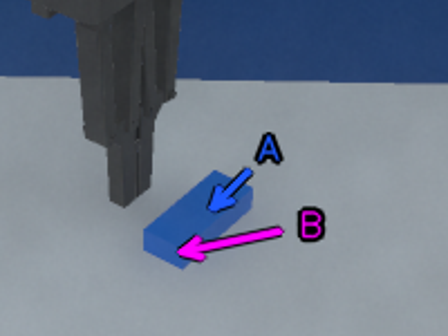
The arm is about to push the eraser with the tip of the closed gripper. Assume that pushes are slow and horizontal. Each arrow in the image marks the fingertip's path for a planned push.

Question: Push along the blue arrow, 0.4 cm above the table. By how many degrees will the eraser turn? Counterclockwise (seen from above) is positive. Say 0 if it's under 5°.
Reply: 0
